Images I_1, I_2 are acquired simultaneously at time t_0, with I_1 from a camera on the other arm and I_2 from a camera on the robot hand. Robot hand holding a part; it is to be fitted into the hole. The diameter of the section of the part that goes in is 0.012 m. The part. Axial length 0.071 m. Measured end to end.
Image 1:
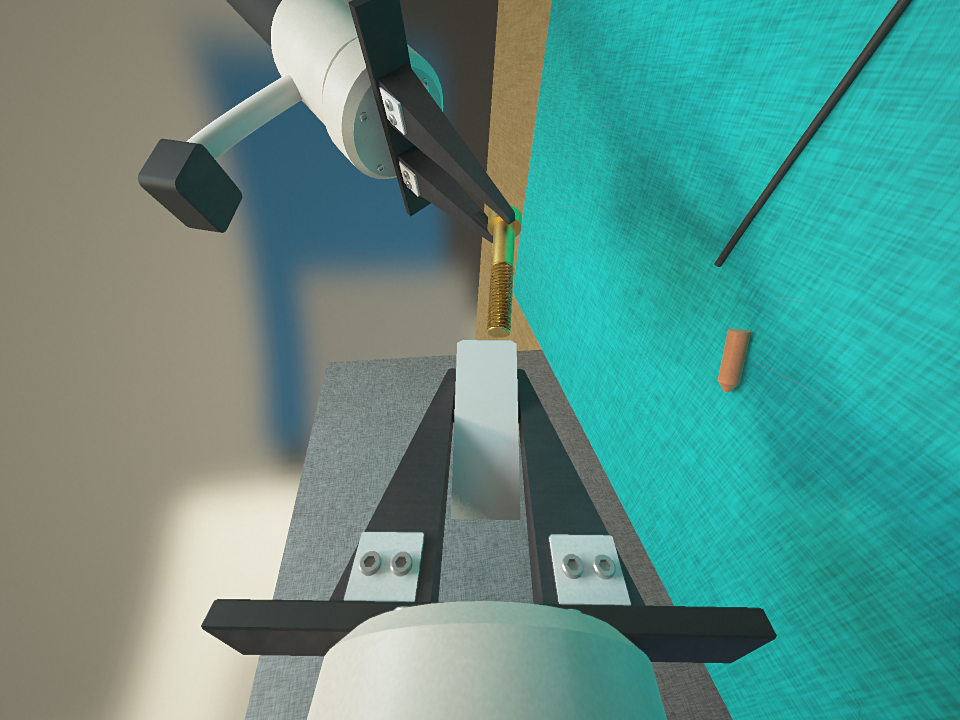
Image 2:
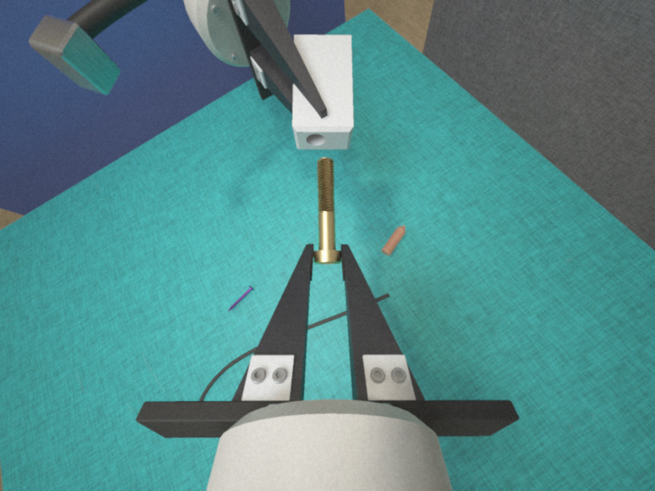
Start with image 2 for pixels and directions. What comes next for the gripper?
Swing the part's tail end 3° nearer to the camera, pivoting on its tip. Shift the part 7 mm to the left and 7 mm nearer to the camera. Then guide it straight in.
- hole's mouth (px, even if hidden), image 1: (483,350)
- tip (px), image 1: (498,333)
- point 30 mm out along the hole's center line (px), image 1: (484,292)
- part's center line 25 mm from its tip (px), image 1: (501,288)
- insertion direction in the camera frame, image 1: [-0.01, 0.94, -0.33]
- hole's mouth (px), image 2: (315,139)
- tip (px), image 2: (325,161)
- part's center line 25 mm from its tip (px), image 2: (326,196)
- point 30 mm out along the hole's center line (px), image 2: (315,182)
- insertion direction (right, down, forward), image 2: [-0.01, -0.99, 0.16]
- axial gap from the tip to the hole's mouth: 11 mm
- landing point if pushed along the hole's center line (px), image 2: (325,146)
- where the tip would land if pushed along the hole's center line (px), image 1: (498,355)

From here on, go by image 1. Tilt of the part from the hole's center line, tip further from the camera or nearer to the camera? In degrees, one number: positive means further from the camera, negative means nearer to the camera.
-1
